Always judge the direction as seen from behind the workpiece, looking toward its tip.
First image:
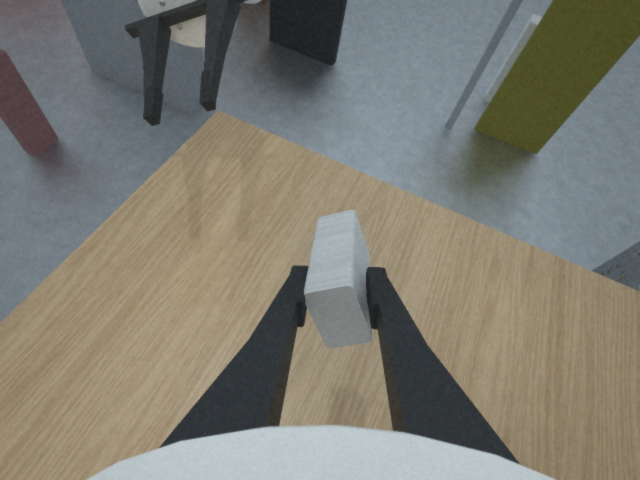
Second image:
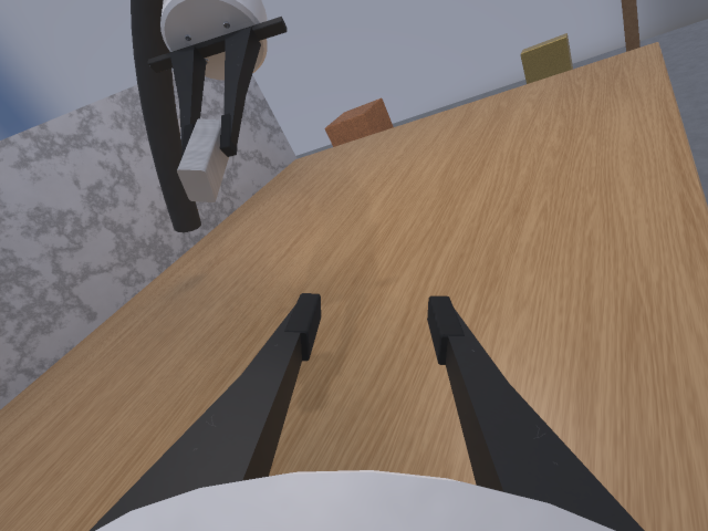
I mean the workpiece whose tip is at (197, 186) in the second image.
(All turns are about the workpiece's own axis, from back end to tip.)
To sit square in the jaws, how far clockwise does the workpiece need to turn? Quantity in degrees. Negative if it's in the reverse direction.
18
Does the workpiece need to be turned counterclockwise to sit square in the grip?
No
